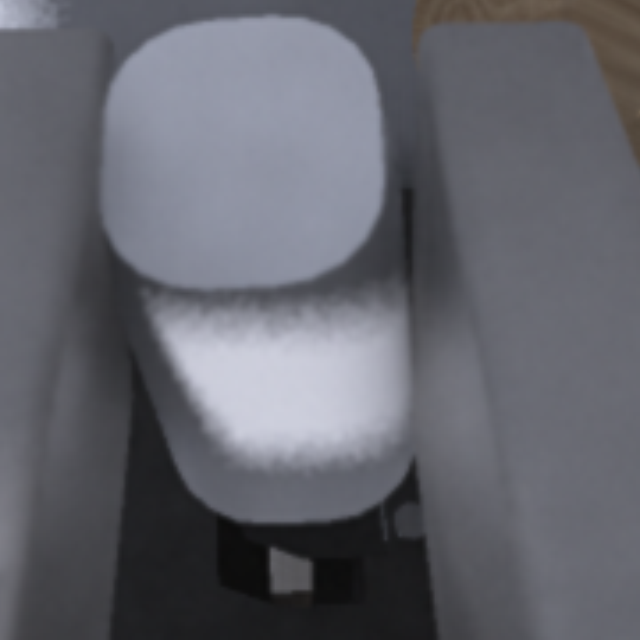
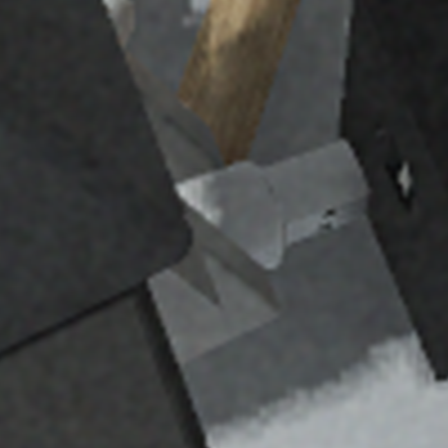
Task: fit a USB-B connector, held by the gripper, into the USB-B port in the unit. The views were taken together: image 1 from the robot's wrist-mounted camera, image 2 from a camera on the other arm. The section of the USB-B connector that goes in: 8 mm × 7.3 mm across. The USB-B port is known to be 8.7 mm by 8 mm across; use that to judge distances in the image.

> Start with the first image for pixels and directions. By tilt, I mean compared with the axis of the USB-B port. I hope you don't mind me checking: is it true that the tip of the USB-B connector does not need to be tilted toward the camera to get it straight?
No
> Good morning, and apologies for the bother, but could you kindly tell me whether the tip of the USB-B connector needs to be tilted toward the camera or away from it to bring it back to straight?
Toward
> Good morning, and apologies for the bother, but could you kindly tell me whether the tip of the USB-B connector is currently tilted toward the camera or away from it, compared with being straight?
Away
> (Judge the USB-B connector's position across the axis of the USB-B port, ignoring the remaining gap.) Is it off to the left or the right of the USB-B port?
right
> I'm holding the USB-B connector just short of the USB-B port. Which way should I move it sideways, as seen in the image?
Left.
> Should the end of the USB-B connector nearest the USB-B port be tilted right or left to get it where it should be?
left
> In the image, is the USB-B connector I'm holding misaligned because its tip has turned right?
Yes
